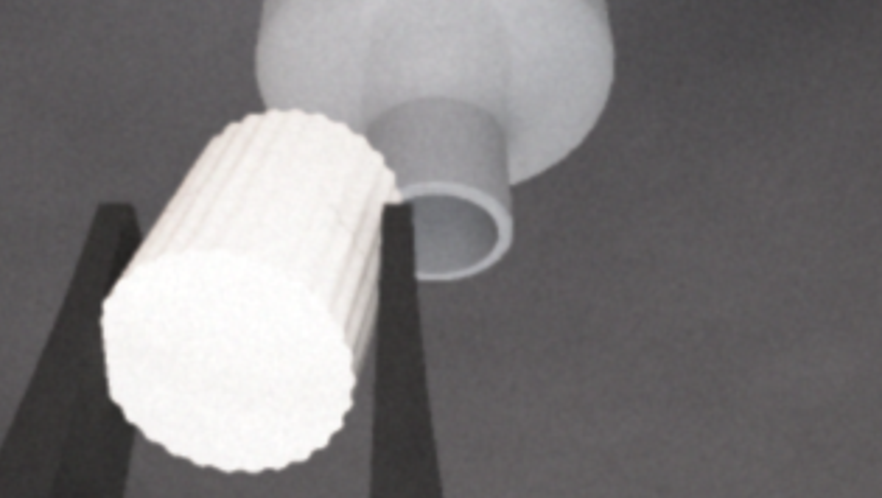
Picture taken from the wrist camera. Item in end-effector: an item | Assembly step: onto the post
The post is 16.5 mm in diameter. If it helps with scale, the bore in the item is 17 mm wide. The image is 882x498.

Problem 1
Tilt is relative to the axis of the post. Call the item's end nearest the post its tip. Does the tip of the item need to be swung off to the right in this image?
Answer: No.
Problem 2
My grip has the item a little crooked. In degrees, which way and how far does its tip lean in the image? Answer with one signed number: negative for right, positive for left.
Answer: -9°
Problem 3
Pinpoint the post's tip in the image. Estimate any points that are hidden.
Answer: [435, 235]
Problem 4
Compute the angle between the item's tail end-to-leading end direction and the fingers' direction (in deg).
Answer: 21
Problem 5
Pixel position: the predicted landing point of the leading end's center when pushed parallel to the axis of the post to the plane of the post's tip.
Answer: [300, 175]
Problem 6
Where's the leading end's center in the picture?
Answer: [296, 206]
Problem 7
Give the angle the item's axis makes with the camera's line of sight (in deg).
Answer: 34
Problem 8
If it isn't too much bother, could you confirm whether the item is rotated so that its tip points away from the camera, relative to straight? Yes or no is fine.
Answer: Yes
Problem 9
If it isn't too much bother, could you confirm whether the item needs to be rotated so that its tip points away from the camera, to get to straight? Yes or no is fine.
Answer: No
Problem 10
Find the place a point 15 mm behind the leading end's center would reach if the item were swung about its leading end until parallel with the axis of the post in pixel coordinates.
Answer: [282, 339]
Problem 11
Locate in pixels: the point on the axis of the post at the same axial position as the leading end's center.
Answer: [436, 266]
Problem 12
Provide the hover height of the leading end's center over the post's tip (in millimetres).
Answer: 4
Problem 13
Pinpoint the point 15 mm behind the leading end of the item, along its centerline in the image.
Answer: [255, 296]
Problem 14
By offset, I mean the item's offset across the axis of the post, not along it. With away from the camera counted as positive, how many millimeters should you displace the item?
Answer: 9 mm
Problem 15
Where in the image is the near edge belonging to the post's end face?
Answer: [441, 184]
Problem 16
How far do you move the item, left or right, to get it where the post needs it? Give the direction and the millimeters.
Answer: 14 mm right
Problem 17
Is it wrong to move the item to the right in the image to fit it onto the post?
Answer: No
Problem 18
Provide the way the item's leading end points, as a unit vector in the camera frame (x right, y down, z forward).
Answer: [0.14, -0.34, 0.93]
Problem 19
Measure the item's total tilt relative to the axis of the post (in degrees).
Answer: 21
